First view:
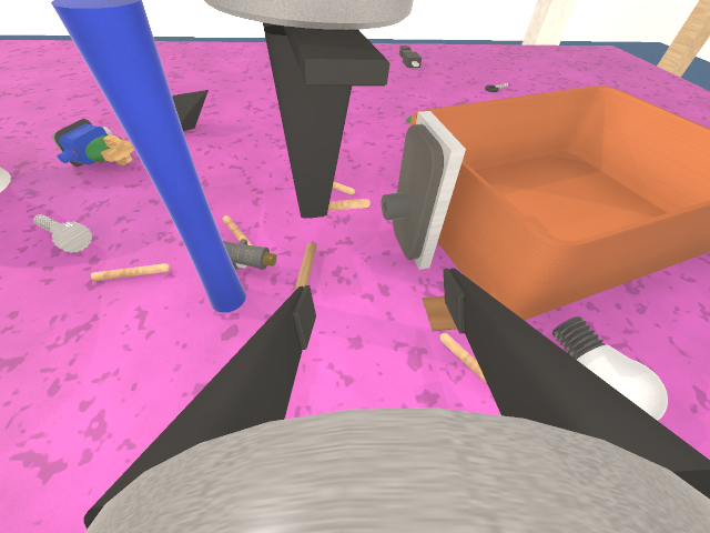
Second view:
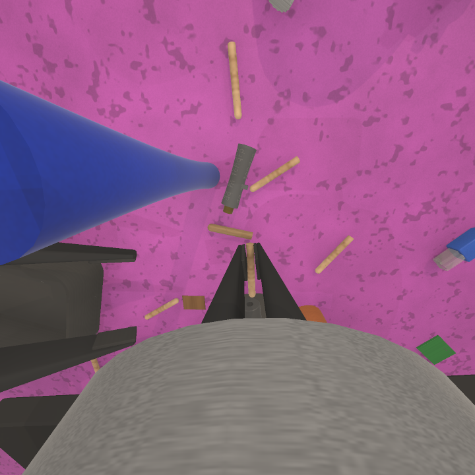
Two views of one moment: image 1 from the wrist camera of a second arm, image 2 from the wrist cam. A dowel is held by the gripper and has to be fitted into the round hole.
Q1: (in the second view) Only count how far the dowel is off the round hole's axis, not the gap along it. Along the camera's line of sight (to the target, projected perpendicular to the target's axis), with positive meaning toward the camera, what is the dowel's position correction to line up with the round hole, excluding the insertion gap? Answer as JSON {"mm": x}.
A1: {"mm": -3.0}

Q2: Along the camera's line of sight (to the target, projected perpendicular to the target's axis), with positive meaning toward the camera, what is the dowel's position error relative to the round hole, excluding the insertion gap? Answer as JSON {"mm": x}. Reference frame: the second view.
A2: {"mm": 3.0}

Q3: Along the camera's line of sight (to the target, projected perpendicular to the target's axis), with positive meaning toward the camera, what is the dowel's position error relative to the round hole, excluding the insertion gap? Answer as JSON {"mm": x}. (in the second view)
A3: {"mm": 3.0}

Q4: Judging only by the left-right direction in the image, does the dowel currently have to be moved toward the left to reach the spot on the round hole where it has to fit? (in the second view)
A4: Yes

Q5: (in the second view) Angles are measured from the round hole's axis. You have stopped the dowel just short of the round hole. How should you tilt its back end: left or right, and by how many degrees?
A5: Left, 5°

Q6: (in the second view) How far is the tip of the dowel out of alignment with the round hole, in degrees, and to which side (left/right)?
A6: 5 degrees, left
